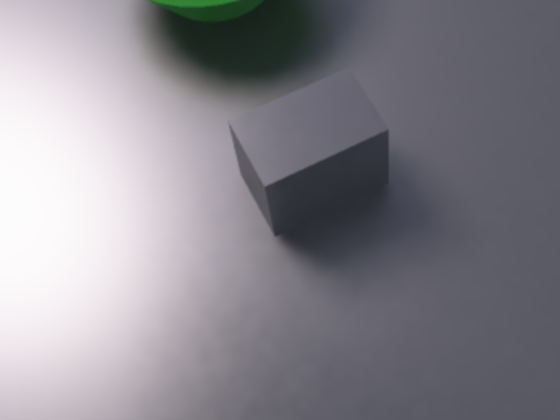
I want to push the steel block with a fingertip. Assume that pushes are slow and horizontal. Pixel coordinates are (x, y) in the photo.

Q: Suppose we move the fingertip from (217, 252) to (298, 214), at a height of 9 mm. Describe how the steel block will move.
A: It slides, and turns counterclockwise by about 20° (seen from above).
